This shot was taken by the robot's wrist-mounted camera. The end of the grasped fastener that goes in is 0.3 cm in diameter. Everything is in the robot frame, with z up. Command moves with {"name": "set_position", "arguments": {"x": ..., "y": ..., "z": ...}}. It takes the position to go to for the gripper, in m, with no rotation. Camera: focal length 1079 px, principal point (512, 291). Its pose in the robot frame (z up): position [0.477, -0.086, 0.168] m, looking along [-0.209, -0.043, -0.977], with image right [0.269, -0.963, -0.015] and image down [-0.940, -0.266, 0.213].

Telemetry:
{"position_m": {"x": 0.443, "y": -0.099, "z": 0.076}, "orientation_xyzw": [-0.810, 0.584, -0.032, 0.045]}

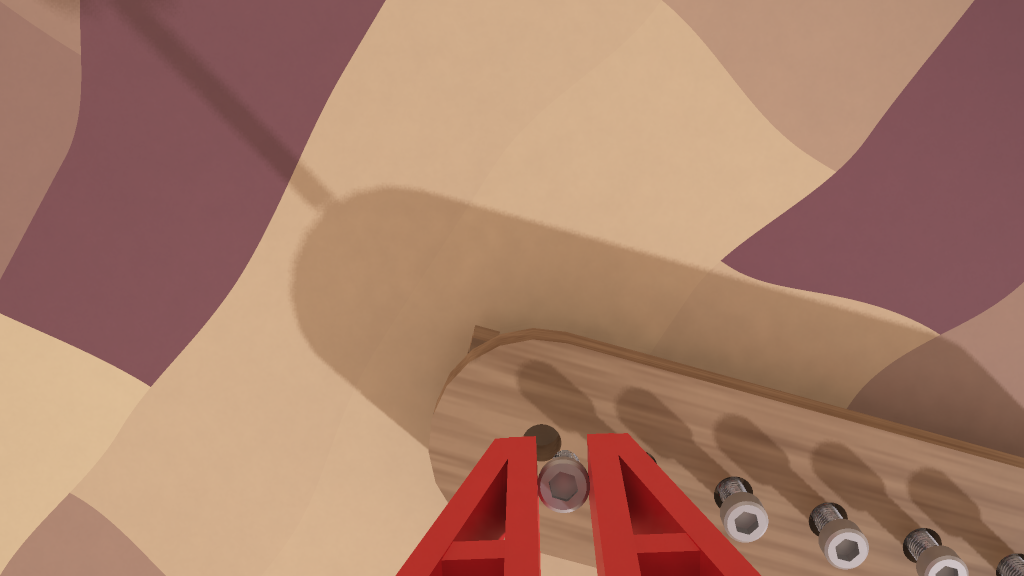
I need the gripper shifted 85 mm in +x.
{"name": "set_position", "arguments": {"x": 0.528, "y": -0.099, "z": 0.076}}
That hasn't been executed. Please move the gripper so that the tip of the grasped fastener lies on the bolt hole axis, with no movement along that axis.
{"name": "set_position", "arguments": {"x": 0.442, "y": -0.097, "z": 0.076}}
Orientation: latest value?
[-0.810, 0.584, -0.032, 0.045]
